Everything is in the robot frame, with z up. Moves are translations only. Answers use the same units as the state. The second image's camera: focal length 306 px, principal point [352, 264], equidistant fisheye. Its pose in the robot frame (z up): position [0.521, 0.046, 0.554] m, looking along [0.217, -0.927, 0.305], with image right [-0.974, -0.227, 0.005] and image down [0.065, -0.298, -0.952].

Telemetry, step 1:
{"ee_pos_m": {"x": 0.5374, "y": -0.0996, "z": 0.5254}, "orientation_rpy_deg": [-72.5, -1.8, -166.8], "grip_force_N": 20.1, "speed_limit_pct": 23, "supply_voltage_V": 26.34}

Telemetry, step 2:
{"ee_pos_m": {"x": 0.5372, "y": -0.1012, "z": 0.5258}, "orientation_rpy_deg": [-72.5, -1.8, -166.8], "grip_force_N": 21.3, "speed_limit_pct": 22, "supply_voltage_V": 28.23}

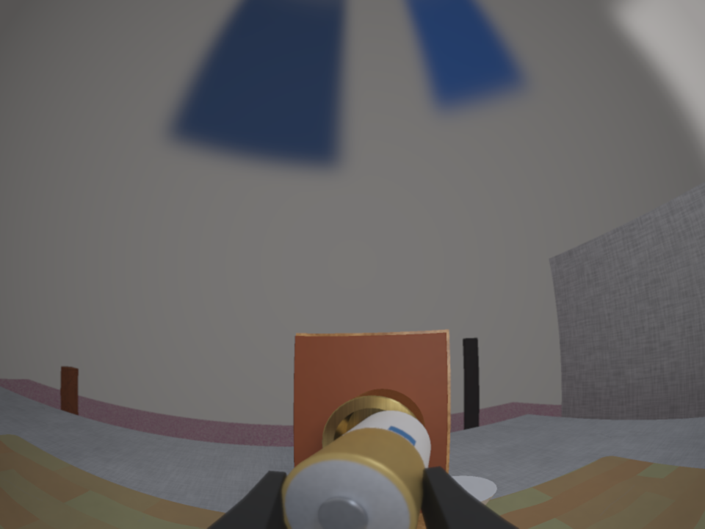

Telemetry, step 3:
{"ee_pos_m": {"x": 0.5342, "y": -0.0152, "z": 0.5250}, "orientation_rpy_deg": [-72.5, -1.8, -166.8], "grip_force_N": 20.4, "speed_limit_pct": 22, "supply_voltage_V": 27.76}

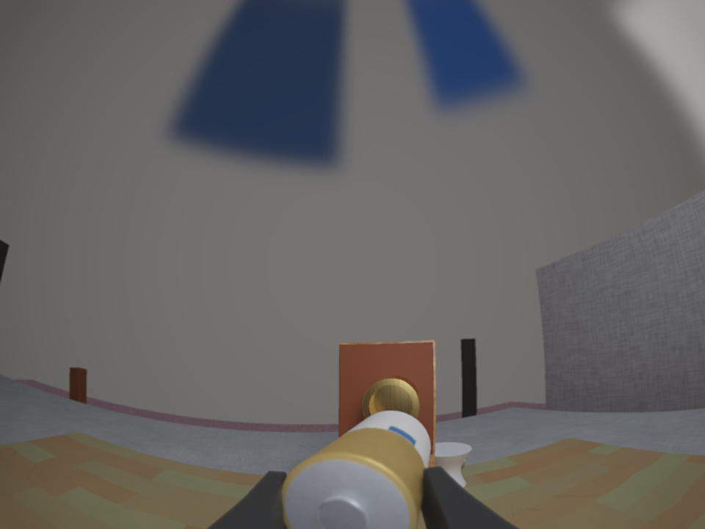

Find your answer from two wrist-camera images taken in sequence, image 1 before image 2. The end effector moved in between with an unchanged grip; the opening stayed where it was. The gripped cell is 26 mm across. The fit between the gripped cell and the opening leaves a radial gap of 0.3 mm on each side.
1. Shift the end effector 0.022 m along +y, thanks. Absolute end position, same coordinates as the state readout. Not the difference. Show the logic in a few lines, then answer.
Now at {"x": 0.5342, "y": -0.0152, "z": 0.5250}
Move by {"x": 0.0000, "y": 0.0220, "z": 0.0000}
x: 0.5342 + 0.0000 = 0.5342
y: -0.0152 + 0.0220 = 0.0068
z: 0.5250 + 0.0000 = 0.5250
So: {"x": 0.5342, "y": 0.0068, "z": 0.5250}
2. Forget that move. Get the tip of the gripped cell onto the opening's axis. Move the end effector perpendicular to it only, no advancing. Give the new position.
{"x": 0.5436, "y": -0.0152, "z": 0.5260}
